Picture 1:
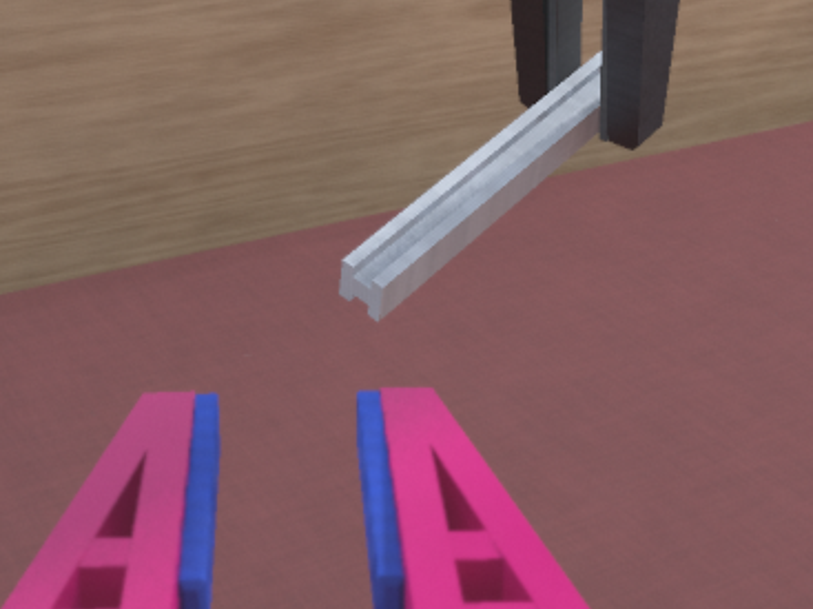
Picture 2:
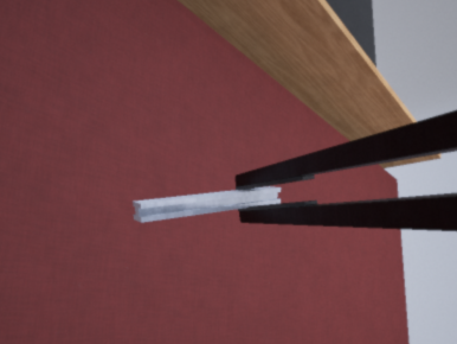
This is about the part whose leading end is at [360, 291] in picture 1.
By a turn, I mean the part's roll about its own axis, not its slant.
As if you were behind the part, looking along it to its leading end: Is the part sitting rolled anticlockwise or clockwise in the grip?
anticlockwise
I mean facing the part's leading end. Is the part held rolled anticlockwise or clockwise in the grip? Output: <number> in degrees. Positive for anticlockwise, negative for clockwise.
-11.3
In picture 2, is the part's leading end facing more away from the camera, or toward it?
toward
